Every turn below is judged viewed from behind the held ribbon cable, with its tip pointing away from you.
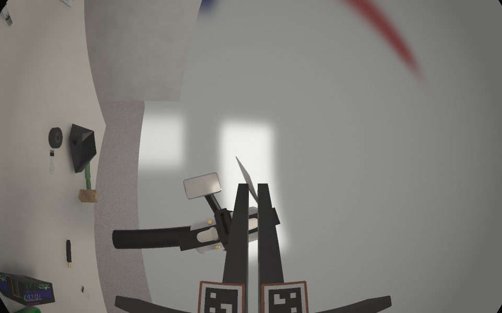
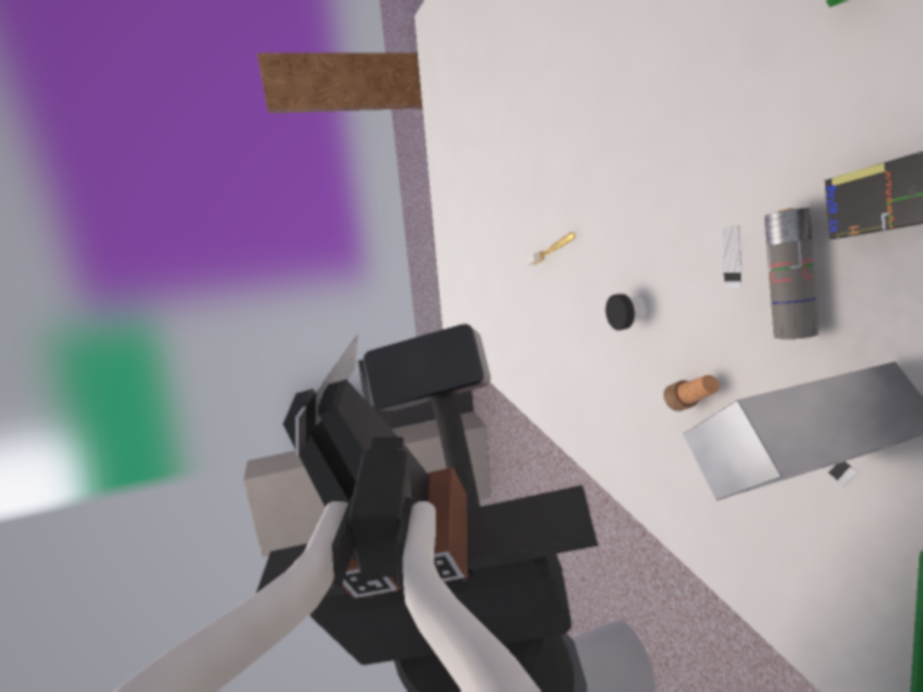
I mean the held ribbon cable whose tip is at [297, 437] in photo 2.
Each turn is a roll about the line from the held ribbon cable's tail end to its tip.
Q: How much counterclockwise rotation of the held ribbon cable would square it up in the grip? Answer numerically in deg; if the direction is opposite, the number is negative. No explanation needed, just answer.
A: -30
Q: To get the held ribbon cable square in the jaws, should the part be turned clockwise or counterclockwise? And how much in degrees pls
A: 30° clockwise
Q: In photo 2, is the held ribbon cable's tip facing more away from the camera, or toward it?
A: toward
